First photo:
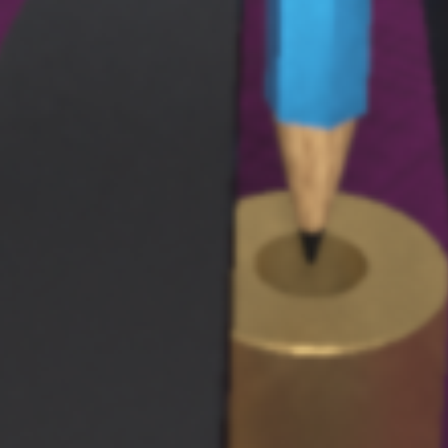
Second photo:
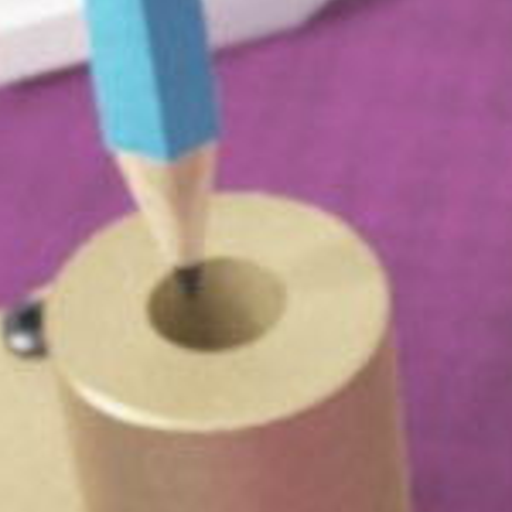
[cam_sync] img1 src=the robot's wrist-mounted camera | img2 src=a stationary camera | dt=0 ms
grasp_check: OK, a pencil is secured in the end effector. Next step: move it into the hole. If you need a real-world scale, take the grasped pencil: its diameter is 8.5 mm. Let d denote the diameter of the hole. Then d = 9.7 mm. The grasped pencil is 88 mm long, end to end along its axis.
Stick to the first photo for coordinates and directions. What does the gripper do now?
Shift the pencil 1.6 mm away from the viewer. Then slide it straight in.
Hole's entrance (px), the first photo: (310, 264)
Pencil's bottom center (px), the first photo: (310, 261)
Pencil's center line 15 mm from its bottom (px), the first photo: (315, 103)
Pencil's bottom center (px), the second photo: (191, 295)
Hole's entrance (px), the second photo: (216, 304)
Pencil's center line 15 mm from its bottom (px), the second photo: (163, 121)
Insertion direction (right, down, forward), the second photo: [0.00, 0.63, 0.77]
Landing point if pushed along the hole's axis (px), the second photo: (194, 310)
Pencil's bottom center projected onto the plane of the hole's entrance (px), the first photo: (310, 275)

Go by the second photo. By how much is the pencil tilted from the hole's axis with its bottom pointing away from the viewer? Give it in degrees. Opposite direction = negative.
0

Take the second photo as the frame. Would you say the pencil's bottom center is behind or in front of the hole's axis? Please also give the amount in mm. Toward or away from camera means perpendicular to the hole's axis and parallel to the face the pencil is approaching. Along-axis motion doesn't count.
0.3 mm in front

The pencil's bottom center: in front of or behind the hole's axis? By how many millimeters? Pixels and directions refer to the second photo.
0.3 mm in front
